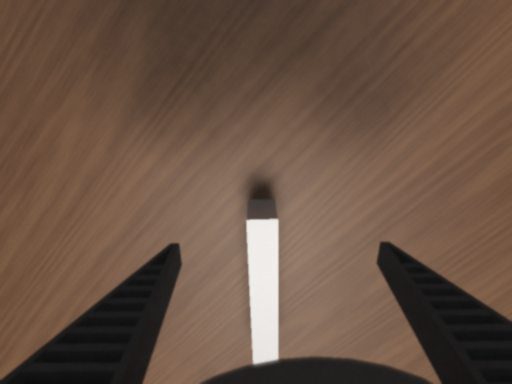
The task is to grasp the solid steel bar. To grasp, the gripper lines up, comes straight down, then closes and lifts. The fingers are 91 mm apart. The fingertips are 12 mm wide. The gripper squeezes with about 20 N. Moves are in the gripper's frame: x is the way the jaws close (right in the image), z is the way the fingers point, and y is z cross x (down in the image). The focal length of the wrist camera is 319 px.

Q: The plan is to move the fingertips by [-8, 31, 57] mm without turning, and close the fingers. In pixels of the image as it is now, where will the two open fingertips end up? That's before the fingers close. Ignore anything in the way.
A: [192, 244] and [329, 243]

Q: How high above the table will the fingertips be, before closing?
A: 6 mm

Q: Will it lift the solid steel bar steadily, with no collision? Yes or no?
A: Yes
